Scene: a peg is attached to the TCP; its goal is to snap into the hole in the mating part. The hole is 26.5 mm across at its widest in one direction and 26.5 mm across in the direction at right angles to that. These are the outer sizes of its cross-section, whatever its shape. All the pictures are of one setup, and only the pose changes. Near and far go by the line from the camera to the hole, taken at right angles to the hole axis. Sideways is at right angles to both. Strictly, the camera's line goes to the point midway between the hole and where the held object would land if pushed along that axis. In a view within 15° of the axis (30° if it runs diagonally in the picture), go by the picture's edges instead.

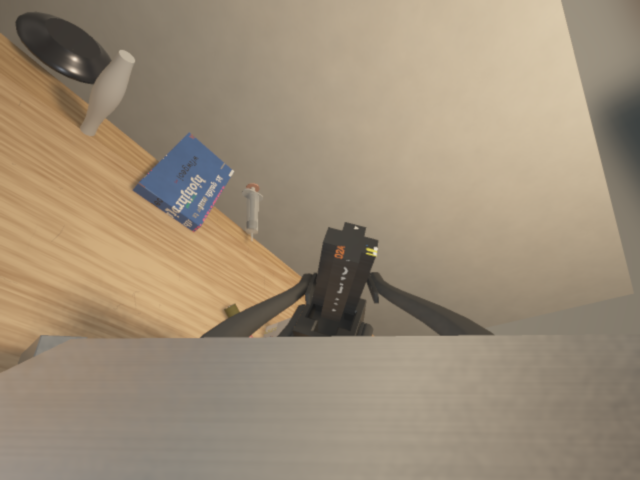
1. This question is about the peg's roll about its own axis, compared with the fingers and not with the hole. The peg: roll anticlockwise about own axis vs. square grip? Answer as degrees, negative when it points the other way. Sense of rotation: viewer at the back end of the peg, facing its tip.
-13

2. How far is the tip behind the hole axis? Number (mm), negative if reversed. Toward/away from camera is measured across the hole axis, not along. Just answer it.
3

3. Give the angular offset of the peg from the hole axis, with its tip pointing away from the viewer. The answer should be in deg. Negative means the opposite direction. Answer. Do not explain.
3

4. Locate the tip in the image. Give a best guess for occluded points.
x=334, y=301

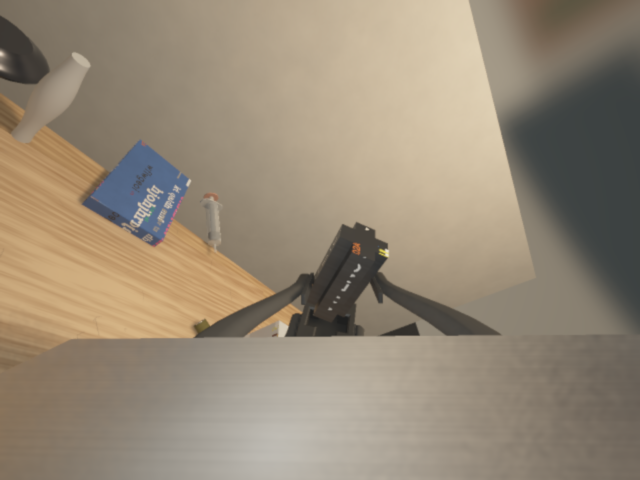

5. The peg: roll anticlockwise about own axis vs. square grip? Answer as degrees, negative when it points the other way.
-9

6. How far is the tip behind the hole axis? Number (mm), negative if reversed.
-5

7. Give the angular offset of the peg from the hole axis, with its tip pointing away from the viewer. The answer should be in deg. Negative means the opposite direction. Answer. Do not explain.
-3

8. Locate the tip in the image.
x=325, y=301

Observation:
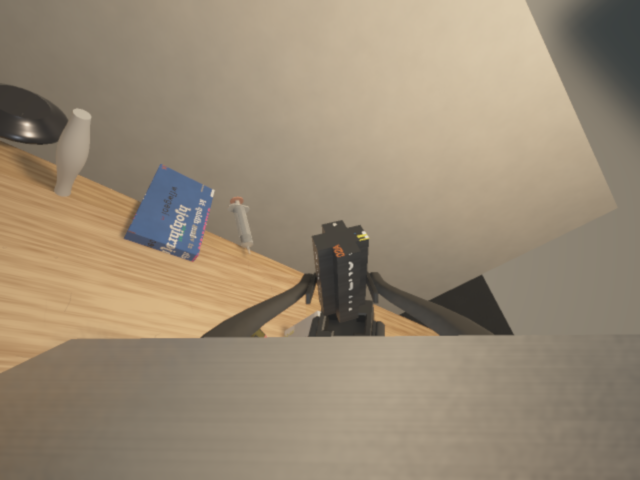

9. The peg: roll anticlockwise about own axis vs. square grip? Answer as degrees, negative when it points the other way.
18

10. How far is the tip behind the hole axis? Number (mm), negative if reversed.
-2

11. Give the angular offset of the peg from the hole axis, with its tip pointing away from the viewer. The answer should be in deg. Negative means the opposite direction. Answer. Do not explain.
-5

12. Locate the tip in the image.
x=341, y=302

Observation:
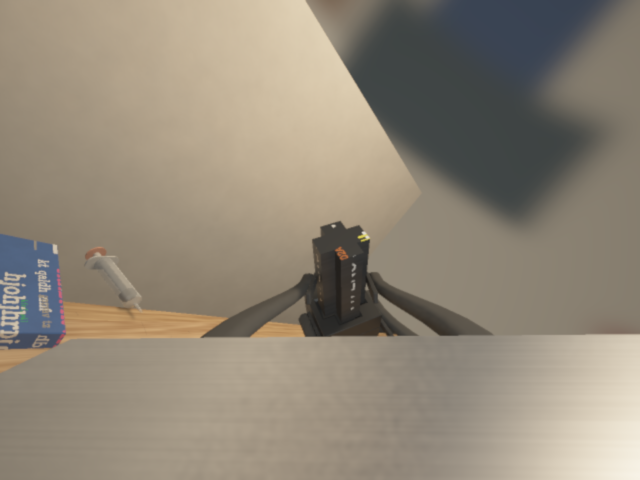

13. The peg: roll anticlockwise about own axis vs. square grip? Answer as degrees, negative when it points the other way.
23

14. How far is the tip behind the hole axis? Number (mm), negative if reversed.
-1

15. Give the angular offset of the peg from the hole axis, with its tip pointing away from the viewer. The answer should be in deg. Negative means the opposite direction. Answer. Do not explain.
0

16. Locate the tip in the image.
x=341, y=302

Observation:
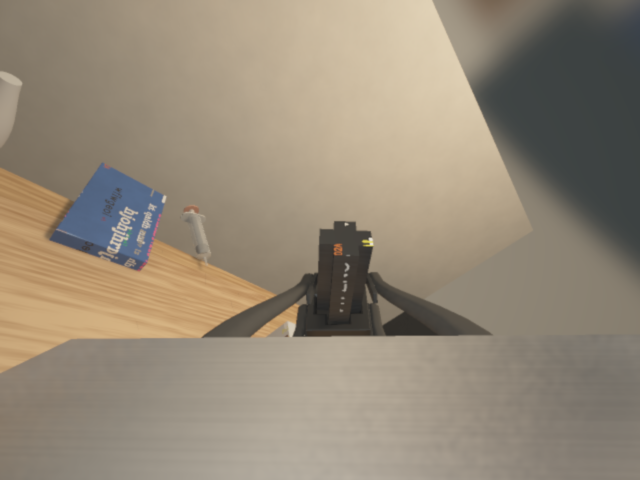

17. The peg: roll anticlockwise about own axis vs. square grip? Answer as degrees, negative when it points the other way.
0

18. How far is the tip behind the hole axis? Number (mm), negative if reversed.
-1

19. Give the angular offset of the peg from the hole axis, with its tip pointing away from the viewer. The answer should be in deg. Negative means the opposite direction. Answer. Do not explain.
0

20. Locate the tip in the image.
x=338, y=302

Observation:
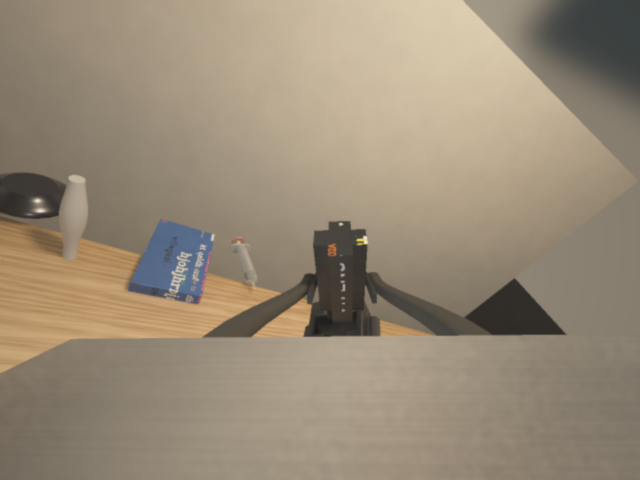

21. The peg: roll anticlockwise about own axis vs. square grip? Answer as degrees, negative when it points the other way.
0

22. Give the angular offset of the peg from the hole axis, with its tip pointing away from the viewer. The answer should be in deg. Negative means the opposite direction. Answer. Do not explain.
8

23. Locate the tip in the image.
x=341, y=302

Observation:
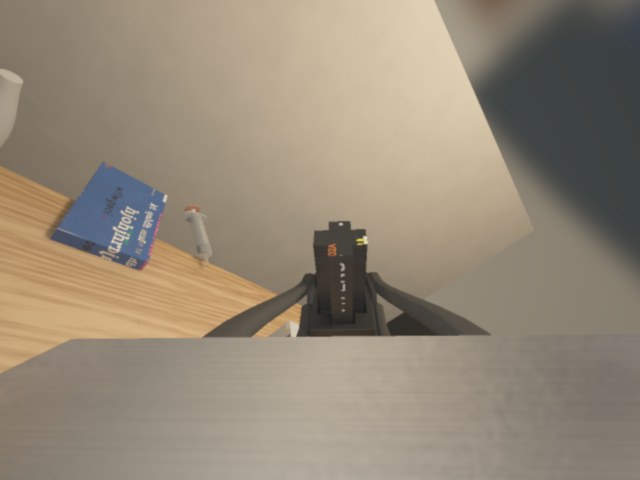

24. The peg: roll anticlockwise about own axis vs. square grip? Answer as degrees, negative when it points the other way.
0

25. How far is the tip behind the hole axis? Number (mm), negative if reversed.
0

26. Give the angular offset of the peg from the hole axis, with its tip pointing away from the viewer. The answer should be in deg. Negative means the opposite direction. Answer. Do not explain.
0

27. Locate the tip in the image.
x=341, y=302

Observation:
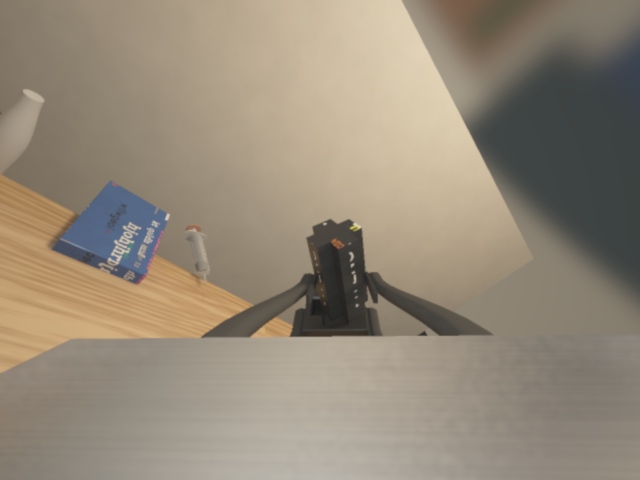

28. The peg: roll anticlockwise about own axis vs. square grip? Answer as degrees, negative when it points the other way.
32

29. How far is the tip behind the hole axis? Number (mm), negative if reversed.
-1

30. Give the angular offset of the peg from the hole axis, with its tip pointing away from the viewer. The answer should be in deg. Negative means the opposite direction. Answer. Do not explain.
1

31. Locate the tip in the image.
x=345, y=304
